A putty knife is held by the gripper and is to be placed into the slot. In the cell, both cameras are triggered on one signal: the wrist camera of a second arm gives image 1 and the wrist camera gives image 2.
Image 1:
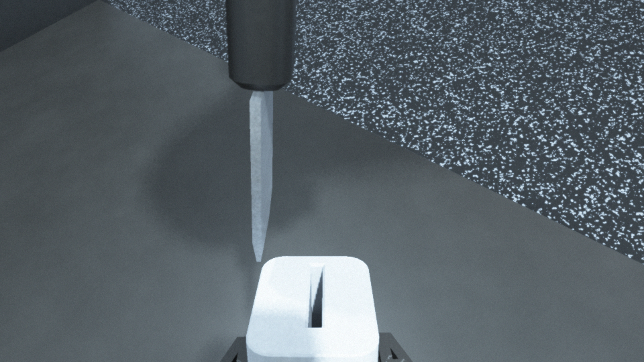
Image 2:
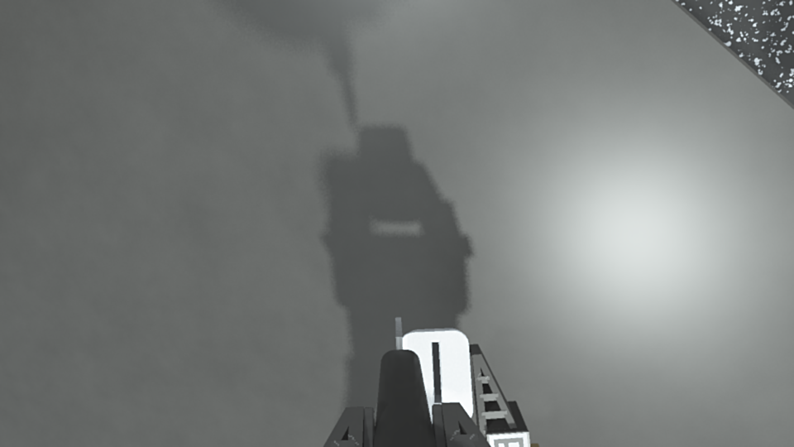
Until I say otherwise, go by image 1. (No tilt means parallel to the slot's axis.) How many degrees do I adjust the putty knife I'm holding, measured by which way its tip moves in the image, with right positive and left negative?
3°
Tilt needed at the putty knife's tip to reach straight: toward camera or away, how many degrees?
Toward, 11°
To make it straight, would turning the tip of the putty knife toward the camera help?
Yes
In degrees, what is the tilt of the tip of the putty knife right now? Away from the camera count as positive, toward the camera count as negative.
+11°
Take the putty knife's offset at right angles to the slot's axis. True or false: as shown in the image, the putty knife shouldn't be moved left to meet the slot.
True
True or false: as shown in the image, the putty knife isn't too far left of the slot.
False
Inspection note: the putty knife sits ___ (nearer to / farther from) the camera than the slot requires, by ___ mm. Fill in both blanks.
Farther from, 13.4 mm
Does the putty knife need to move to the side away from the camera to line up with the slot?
No
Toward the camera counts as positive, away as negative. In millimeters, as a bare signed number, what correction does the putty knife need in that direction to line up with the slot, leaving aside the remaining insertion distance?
13.4
